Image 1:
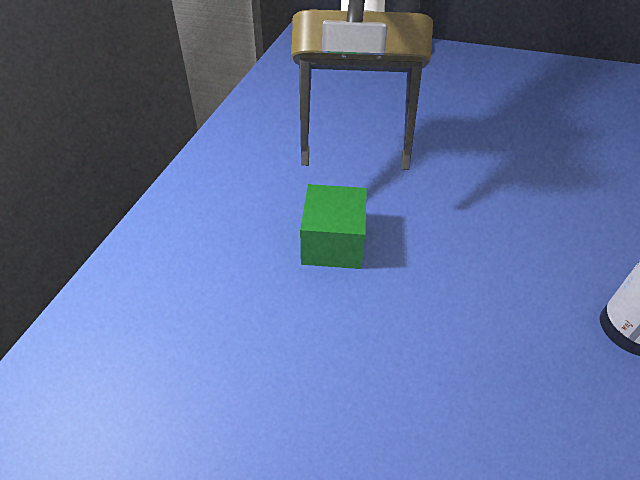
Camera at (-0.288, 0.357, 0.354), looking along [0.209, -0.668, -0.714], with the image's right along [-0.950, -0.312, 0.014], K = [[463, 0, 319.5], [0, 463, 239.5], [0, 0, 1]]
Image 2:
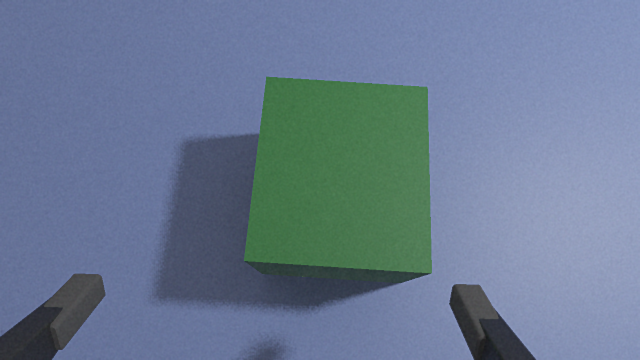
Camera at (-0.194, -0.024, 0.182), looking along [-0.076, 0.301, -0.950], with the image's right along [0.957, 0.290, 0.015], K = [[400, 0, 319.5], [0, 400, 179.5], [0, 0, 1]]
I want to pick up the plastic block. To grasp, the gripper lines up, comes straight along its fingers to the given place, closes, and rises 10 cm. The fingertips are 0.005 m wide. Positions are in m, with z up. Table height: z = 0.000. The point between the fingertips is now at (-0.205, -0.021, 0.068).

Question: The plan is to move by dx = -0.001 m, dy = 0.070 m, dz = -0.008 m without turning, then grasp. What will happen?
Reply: The fingers miss it, and close on air.

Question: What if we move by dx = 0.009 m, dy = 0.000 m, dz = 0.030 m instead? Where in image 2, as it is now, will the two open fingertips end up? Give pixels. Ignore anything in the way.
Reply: (70, 289) and (542, 301)

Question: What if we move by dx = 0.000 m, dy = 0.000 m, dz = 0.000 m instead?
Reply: (104, 284) and (449, 294)
